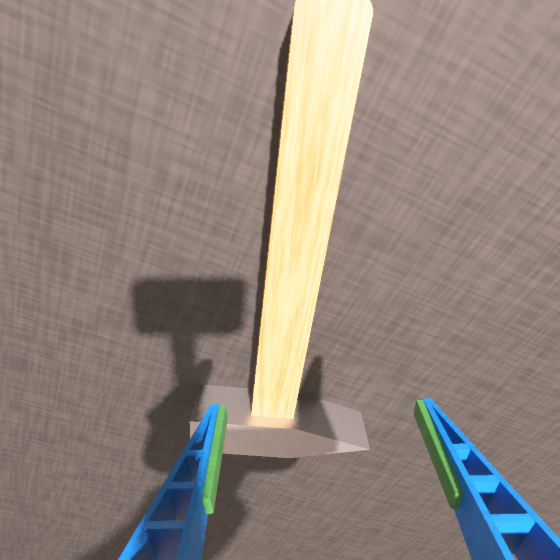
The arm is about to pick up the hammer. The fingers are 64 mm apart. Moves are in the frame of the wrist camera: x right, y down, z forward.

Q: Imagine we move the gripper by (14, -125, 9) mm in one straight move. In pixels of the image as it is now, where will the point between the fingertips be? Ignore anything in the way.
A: (356, 60)

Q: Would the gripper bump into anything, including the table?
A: No.

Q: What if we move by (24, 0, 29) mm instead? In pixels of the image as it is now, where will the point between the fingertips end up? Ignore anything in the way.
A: (369, 383)

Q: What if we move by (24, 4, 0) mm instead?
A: (388, 421)

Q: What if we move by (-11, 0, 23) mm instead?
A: (286, 387)

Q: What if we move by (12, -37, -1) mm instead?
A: (356, 300)
